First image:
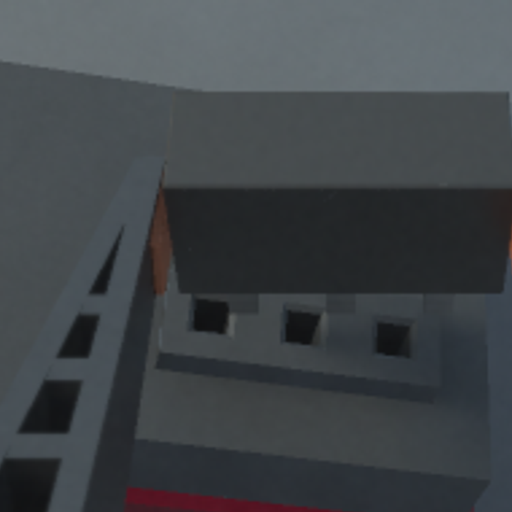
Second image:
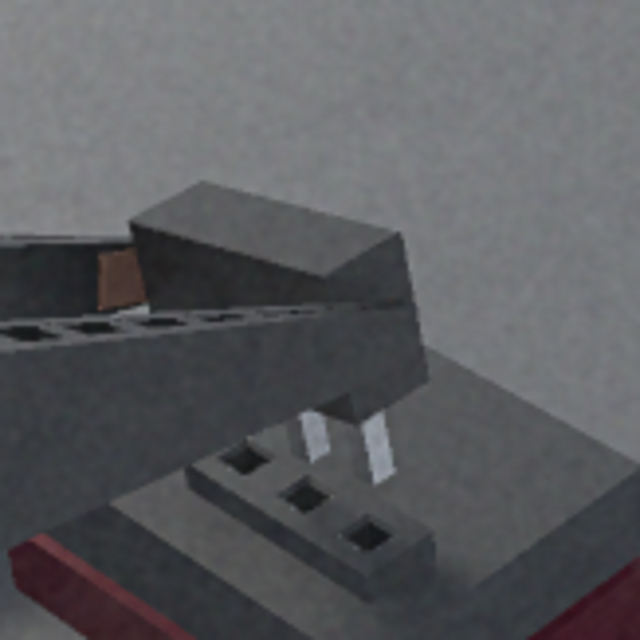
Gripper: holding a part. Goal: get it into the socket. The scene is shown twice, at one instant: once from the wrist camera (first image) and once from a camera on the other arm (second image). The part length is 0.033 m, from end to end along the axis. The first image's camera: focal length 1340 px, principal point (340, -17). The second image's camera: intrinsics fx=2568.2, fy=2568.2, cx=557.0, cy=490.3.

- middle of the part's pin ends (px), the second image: (311, 453)
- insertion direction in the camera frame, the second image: [0.03, 0.77, 0.64]
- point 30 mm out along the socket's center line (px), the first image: (349, 202)
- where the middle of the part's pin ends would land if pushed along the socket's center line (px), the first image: (327, 334)
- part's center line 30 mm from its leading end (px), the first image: (340, 154)
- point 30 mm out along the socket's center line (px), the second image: (284, 311)
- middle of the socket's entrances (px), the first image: (304, 325)
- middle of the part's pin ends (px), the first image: (340, 300)
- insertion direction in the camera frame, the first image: [-0.19, 0.65, 0.73]
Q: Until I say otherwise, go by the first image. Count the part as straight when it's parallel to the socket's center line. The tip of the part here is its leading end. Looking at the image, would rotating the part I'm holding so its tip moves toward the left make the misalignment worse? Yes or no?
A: No
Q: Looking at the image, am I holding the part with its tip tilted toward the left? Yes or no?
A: No
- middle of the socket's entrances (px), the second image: (306, 494)
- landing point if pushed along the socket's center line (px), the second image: (317, 507)
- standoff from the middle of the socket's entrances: 9.2 mm
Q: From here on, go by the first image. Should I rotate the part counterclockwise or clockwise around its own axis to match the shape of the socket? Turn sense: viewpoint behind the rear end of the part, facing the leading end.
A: clockwise
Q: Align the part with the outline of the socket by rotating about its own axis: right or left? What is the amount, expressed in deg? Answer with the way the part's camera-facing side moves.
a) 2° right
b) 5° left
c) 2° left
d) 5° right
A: c
